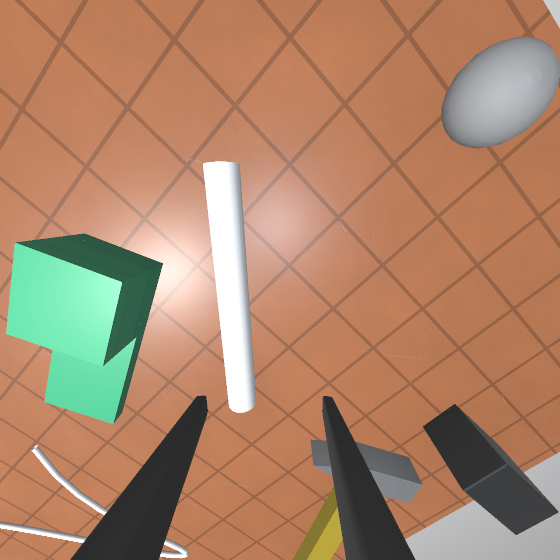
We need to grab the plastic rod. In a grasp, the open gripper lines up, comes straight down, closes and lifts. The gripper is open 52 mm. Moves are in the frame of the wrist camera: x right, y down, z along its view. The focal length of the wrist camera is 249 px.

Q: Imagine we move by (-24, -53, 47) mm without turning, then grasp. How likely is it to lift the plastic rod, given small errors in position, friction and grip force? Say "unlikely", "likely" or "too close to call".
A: unlikely
